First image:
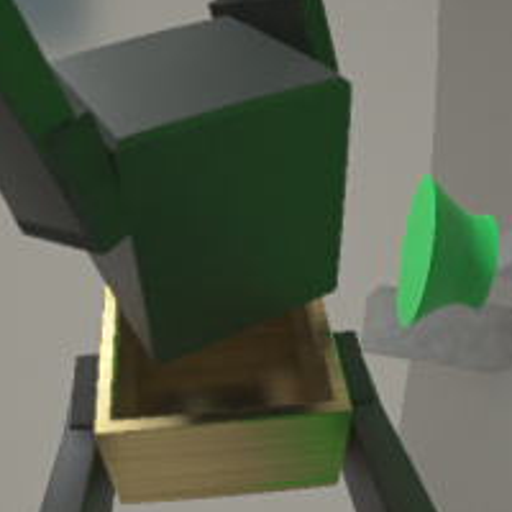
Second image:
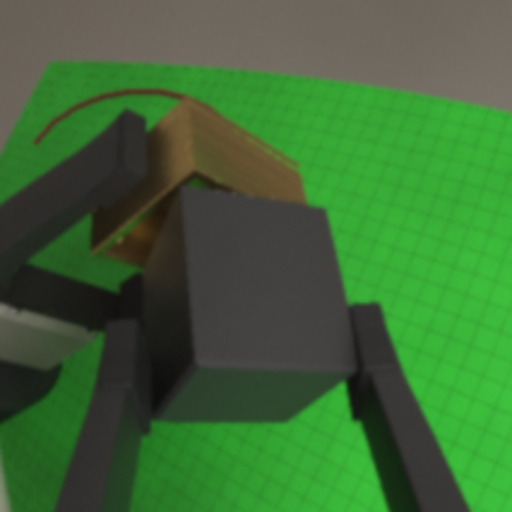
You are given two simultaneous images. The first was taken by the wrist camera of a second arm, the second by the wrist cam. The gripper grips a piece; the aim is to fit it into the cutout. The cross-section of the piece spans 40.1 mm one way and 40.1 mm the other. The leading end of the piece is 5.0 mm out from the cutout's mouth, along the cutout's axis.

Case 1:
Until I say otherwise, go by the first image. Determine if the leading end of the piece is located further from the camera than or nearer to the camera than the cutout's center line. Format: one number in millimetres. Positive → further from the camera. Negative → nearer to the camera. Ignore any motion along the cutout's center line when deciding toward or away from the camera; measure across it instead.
11.8
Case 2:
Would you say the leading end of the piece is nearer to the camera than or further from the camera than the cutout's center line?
further
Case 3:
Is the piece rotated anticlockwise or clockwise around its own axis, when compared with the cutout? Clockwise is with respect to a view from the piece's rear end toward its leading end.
anticlockwise
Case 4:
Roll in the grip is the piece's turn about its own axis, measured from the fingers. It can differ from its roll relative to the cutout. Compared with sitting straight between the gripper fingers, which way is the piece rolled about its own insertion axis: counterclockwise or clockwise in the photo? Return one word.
clockwise
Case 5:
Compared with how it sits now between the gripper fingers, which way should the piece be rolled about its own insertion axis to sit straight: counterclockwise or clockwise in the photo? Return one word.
counterclockwise
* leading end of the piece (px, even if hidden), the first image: (204, 273)
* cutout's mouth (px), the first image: (214, 328)
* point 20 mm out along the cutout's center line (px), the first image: (207, 254)
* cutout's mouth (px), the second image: (201, 243)
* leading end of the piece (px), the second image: (229, 237)
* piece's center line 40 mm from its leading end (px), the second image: (246, 370)
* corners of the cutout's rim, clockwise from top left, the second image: (107, 253), (196, 181), (296, 234), (206, 290)
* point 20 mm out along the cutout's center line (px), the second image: (207, 302)
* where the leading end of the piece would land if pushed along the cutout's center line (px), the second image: (227, 222)
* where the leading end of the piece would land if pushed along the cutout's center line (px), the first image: (206, 290)
